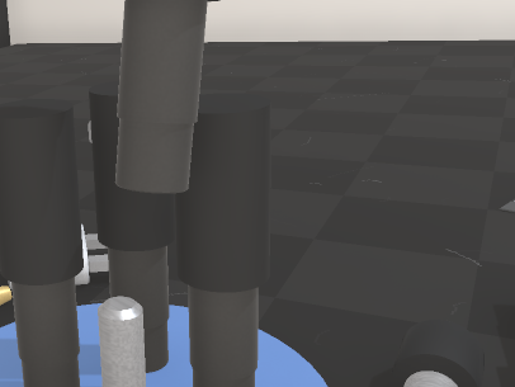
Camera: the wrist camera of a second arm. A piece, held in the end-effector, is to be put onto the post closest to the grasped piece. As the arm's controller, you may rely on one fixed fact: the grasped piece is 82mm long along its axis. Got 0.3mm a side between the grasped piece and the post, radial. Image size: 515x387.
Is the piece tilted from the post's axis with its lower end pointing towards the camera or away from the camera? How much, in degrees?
Towards, 7.4°
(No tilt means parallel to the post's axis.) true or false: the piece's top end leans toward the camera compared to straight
false
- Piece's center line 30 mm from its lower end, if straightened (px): (146,46)
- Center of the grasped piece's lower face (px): (151,186)
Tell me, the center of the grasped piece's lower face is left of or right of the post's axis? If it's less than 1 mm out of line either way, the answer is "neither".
Right
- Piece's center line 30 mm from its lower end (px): (162,45)
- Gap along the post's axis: 27.2 mm
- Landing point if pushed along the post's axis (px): (155,301)
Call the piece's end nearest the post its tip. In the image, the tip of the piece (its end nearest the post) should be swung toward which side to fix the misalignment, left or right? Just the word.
right
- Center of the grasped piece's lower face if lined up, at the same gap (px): (113,189)
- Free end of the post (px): (119,303)
